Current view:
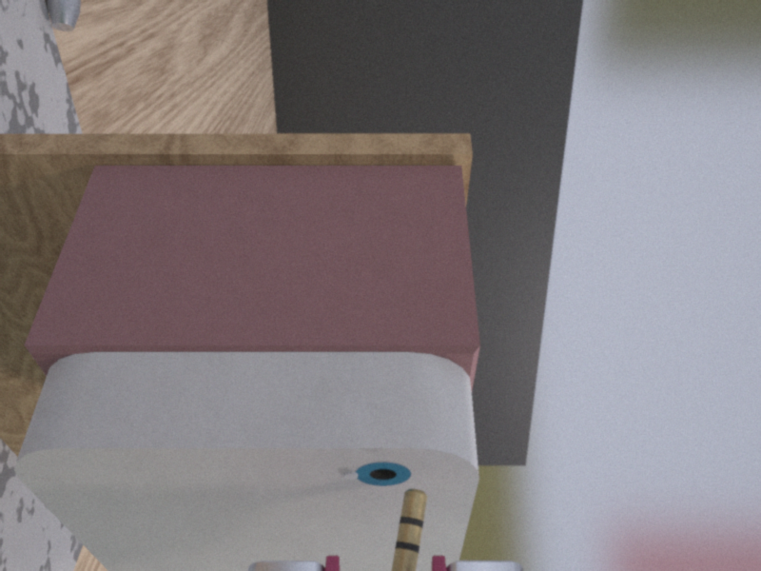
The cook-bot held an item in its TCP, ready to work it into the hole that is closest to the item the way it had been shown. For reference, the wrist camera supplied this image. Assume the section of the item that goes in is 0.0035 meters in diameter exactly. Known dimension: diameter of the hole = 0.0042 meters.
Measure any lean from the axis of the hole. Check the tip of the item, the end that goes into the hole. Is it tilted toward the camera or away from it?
Toward the camera
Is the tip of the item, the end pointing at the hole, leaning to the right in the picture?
Yes
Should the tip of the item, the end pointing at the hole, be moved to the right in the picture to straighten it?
No
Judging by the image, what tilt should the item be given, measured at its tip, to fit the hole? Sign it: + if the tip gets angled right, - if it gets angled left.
-11°
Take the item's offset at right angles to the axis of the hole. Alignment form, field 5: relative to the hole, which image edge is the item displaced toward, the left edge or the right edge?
Right edge
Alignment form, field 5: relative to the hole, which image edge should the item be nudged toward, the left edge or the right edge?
Left edge
